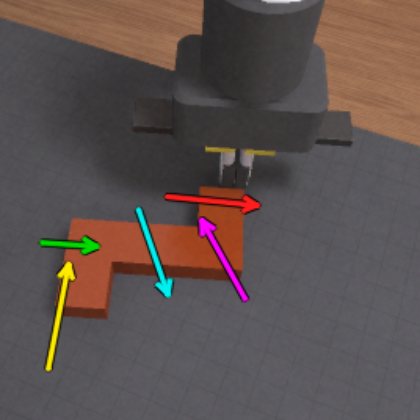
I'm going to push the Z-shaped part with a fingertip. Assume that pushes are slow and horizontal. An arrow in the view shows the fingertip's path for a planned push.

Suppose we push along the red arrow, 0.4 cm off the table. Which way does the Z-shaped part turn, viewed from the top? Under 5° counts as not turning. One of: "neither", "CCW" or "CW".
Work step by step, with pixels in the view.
The push goes from (166, 196) to (256, 205).
In the view, it goes mostly right.
The center of mass is at (155, 250).
The push's line passes above the center of mass.
Pushing right, above the center of mass, turns it clockwise.
Answer: CW
